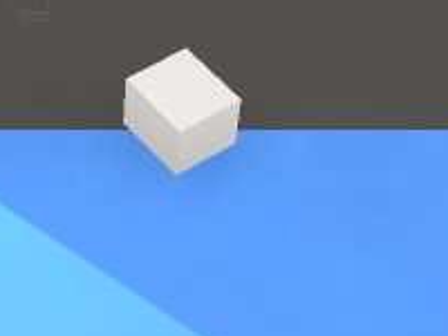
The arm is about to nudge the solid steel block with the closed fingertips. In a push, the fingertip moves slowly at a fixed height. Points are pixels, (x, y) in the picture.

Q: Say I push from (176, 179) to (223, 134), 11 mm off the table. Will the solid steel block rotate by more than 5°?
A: Yes.
